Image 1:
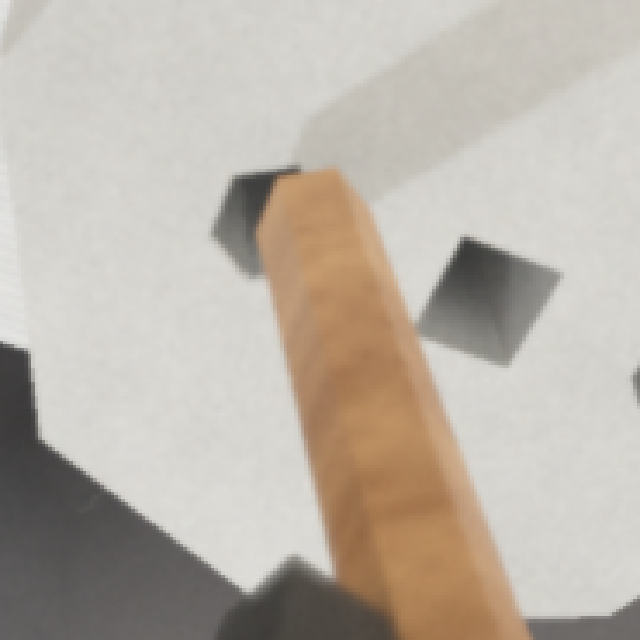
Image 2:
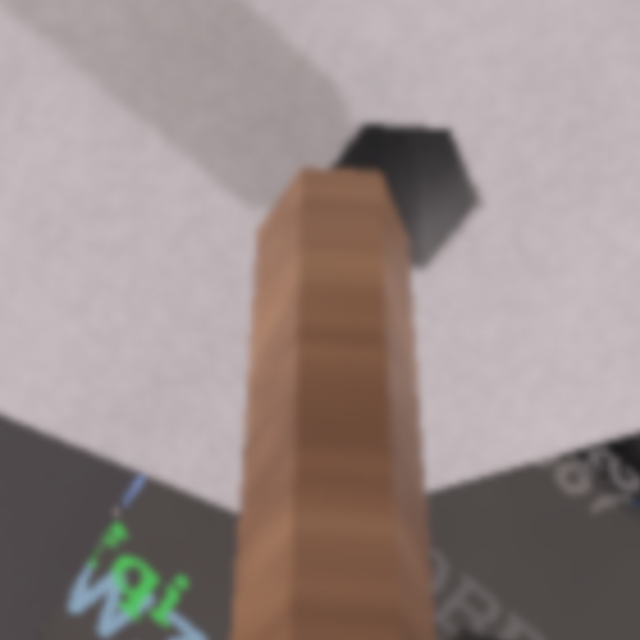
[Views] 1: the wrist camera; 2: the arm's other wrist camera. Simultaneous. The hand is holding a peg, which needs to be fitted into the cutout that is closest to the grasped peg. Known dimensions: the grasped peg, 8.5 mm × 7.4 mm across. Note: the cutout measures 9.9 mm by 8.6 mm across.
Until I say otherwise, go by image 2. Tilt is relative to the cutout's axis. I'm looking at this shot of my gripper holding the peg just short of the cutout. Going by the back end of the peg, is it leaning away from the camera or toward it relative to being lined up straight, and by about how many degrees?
Toward the camera, 3°
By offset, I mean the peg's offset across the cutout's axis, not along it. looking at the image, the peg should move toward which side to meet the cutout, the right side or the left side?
the right side
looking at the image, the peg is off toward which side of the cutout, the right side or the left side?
the left side
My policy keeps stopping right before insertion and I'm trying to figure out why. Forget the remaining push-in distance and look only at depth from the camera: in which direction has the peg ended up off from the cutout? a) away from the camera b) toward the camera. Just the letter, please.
b
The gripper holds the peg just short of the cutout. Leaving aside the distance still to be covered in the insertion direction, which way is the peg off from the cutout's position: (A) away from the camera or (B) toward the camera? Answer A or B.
B
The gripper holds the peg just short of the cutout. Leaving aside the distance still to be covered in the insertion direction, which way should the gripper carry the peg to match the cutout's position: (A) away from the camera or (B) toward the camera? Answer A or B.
A
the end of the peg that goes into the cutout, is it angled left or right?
right
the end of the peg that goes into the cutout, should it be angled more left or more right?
left
